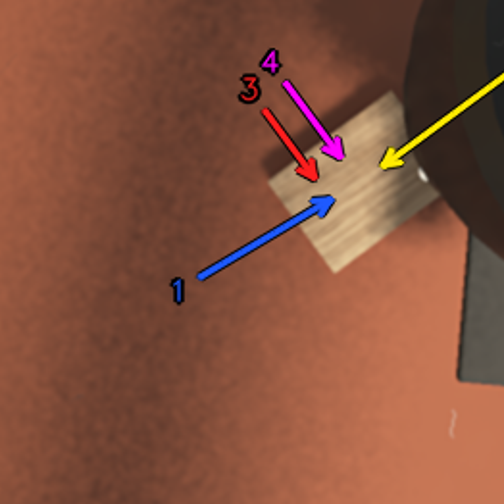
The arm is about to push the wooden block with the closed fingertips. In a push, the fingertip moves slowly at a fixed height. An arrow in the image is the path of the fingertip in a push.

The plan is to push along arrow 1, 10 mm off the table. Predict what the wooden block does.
It slides along with almost no turn.
